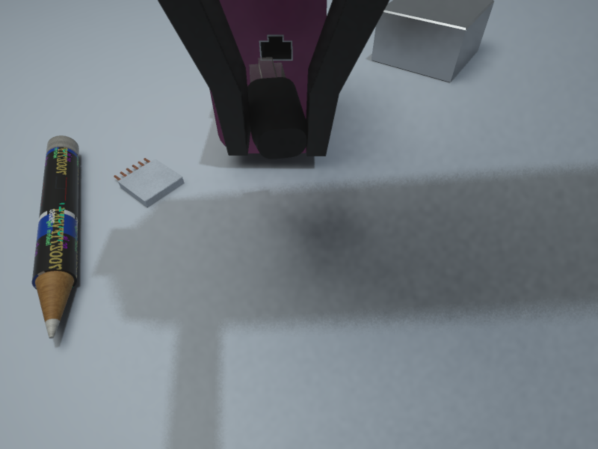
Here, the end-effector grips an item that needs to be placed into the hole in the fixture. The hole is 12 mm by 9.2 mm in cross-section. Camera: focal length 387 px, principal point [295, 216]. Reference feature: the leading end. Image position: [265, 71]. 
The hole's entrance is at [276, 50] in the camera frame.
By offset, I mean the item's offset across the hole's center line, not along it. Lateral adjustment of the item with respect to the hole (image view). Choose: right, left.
Right
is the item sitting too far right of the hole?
no
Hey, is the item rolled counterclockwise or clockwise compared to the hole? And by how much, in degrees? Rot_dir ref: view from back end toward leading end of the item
clockwise, 2 deg
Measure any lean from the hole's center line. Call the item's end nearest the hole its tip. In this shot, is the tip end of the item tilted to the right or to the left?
It's tilted to the left.
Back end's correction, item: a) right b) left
b
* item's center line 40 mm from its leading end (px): [281, 140]
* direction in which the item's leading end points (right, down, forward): [-0.17, -0.75, 0.64]
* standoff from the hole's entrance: 18 mm
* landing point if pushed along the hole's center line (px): [269, 49]
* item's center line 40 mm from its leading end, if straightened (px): [254, 136]
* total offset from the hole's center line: 3 mm
